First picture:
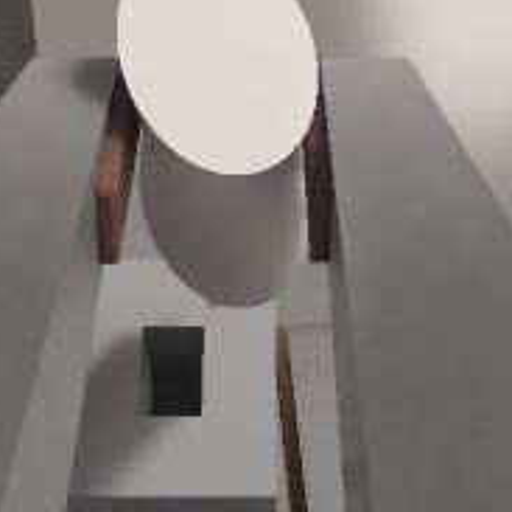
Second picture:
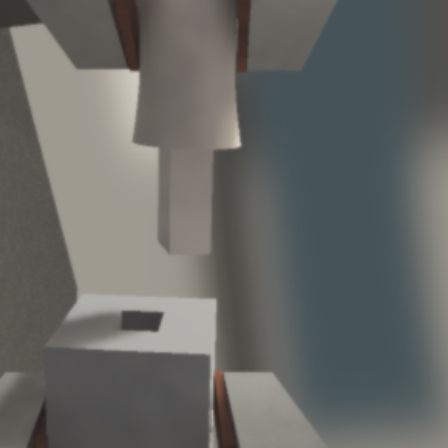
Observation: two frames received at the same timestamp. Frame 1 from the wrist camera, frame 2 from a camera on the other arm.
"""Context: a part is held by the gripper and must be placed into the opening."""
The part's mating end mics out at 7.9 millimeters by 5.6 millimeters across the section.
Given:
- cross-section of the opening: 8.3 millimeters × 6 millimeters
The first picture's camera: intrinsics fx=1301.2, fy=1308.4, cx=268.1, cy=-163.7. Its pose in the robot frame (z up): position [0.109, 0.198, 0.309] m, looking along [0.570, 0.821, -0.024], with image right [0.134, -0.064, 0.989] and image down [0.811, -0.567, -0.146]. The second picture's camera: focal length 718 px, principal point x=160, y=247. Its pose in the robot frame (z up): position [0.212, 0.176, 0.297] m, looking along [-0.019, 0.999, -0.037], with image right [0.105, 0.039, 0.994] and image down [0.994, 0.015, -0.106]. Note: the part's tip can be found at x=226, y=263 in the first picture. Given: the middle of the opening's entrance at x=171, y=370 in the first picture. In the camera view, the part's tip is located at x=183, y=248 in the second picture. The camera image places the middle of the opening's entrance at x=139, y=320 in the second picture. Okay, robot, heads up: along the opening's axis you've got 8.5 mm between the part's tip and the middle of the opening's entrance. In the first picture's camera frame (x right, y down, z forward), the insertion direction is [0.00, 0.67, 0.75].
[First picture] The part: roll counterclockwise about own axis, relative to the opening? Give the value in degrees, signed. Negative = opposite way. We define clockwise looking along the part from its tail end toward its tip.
17

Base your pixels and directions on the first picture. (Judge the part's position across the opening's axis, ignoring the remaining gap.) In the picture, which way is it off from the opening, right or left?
right

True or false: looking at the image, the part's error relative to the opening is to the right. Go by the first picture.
True

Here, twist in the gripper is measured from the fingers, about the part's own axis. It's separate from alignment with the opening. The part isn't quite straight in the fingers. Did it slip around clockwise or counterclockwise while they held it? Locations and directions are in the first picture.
It slipped around counterclockwise, 17 degrees.

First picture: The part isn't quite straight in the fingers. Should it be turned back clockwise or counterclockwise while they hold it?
It should be turned back clockwise, 17 degrees.

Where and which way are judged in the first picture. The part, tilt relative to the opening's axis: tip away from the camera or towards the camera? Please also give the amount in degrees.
0°

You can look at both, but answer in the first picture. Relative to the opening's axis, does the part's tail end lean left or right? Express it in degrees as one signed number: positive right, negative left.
0

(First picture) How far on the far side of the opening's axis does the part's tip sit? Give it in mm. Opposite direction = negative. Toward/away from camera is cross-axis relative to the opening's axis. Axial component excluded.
6
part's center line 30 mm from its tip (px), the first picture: x=218, y=98
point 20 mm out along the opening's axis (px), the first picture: x=159, y=283
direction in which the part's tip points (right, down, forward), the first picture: [0.00, 0.67, 0.75]
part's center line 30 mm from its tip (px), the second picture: x=186, y=22
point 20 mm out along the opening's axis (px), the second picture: x=139, y=170
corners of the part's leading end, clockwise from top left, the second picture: x=157, y=243, x=195, y=241, x=210, y=254, x=169, y=255
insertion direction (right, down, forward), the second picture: [-0.01, 0.98, 0.22]
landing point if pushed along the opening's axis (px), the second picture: x=182, y=306
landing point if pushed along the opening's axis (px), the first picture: x=227, y=299
